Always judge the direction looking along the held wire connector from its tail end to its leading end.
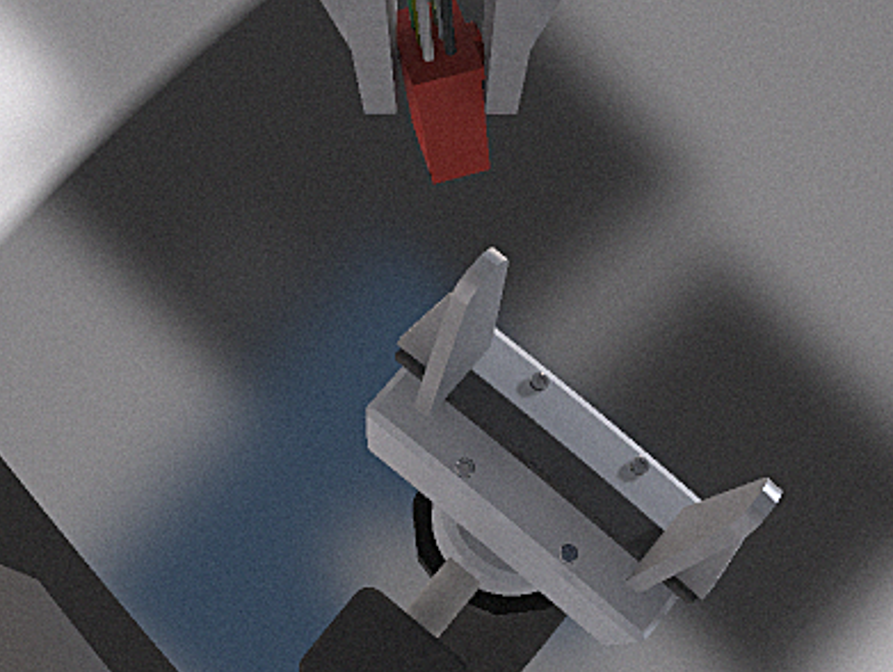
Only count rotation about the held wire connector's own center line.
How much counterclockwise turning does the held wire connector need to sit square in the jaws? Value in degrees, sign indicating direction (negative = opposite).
-15.3
